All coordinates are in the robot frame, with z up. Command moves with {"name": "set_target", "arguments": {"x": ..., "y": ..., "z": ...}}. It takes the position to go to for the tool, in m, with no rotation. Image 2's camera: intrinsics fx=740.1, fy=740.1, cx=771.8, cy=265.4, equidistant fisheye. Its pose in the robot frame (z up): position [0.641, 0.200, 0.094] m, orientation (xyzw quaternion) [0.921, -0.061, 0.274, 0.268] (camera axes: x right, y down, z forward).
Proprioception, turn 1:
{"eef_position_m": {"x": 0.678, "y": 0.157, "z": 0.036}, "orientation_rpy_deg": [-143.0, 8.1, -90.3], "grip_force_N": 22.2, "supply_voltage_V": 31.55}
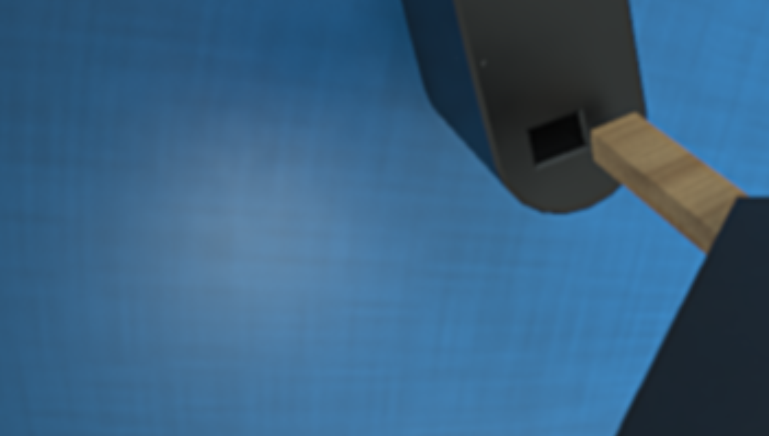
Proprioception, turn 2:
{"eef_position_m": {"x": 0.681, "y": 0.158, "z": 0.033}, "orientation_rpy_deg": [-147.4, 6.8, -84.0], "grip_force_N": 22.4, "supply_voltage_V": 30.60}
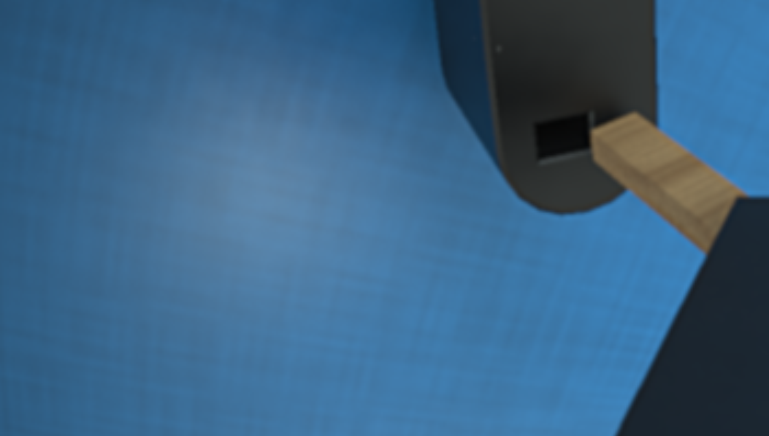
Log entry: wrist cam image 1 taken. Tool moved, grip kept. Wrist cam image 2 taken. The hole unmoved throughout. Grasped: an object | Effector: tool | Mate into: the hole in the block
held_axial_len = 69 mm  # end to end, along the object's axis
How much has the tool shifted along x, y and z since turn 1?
{"x": 0.003, "y": 0.001, "z": -0.003}

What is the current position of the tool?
{"x": 0.681, "y": 0.158, "z": 0.033}
